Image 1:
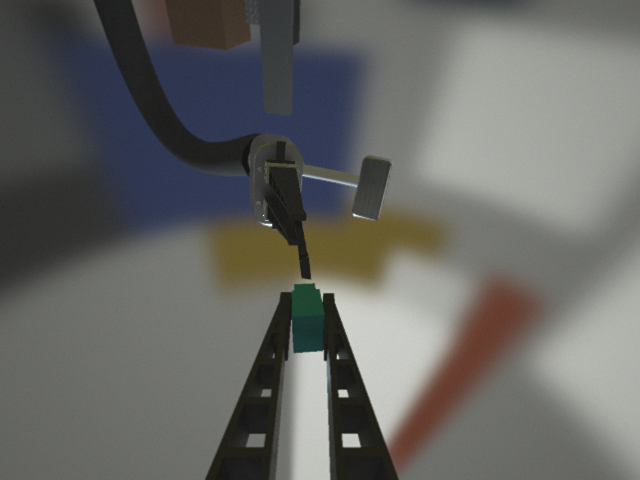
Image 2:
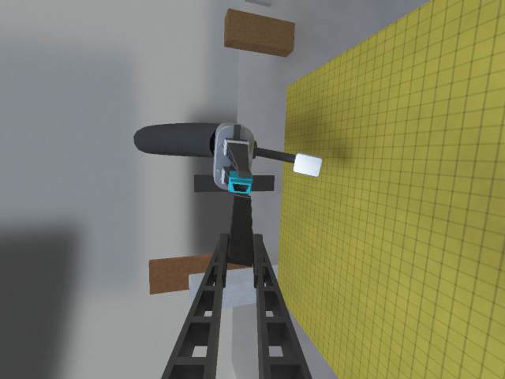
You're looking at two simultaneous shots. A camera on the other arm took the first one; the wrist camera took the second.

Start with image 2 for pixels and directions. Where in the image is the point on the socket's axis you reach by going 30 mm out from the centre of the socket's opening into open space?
[240, 204]
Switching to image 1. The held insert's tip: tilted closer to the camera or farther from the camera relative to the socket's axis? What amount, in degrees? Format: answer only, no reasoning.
Closer, 1.6 degrees
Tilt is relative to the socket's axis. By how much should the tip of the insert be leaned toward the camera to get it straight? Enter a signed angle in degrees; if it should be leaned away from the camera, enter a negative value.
-1.6°
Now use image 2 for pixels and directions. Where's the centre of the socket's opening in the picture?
[240, 188]
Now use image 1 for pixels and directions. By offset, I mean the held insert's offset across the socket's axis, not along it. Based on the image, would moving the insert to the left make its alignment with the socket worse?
No
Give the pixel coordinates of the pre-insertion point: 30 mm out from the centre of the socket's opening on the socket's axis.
[300, 265]
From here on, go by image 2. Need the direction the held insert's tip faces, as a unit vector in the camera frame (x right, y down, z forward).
[-0.03, -0.42, 0.91]
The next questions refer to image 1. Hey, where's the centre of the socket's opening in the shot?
[304, 298]
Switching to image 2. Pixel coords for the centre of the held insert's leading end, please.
[242, 197]
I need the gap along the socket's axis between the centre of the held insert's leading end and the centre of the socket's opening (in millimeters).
23 mm
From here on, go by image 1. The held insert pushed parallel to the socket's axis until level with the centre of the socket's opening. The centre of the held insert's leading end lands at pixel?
[309, 296]
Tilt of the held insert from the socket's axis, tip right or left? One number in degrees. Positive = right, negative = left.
0.4
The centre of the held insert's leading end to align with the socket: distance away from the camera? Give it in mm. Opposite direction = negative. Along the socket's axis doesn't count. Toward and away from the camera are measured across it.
0
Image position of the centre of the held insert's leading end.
[305, 271]
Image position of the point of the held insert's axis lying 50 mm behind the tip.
[299, 232]
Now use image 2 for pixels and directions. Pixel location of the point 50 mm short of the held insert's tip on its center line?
[241, 234]
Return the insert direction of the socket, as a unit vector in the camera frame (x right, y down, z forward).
[-0.06, -0.42, 0.91]
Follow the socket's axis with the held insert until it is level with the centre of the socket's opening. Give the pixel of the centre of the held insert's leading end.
[241, 185]
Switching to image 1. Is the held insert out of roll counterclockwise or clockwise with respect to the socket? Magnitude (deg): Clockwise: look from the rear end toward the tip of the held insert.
Clockwise, 6.3 degrees
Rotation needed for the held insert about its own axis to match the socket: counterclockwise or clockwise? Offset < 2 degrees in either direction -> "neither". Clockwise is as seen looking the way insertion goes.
Counterclockwise
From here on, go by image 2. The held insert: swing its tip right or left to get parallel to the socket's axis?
Left
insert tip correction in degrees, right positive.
-1.6
